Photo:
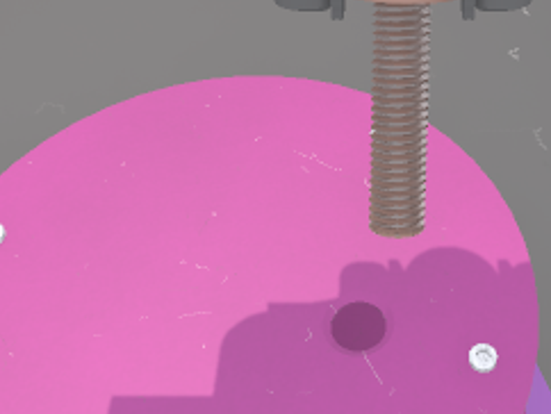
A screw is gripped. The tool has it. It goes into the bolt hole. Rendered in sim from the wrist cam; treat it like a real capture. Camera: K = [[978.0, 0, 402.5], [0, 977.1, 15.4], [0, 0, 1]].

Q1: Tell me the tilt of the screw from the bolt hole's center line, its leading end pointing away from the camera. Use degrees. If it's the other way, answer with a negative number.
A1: -32
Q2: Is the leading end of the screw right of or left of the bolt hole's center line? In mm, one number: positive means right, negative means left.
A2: 5.9
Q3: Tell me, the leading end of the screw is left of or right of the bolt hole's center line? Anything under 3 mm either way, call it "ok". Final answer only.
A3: right
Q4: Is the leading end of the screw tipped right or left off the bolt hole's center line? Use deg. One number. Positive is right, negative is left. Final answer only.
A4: -3
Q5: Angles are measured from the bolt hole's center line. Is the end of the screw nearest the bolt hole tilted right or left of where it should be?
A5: left
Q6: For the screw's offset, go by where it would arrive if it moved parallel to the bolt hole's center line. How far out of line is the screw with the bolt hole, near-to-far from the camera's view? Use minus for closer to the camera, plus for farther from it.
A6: +0.9 mm
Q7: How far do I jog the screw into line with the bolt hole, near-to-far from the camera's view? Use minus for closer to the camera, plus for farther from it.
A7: -0.9 mm
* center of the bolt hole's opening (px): [358, 323]
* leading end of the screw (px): [396, 228]
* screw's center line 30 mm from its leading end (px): [402, 13]
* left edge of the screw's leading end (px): [368, 227]
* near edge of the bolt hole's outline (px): [358, 348]
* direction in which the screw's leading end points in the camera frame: [-0.03, 0.99, 0.16]
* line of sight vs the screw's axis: 69°
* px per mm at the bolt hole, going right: 6.6
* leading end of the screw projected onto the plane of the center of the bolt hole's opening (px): [397, 316]
